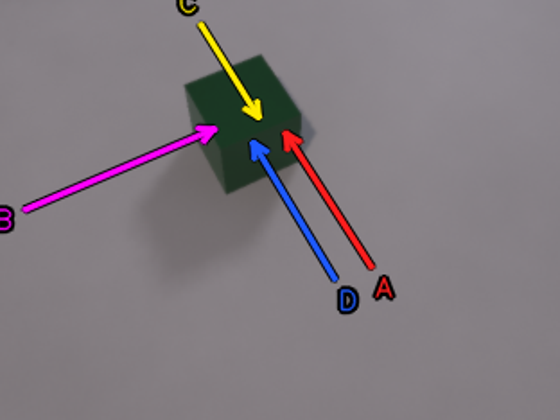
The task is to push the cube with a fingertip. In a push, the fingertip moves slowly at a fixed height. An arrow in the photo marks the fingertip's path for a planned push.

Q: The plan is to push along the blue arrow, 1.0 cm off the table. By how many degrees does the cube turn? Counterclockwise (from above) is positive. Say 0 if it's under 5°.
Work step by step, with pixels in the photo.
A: The push goes from [334, 279] to [253, 142].
In the photo, it goes mostly up.
The center of mass is at [243, 124].
The push's line passes through the center of mass.
Pushing up, through the center of mass, slides it with almost no turn.
Answer: 0
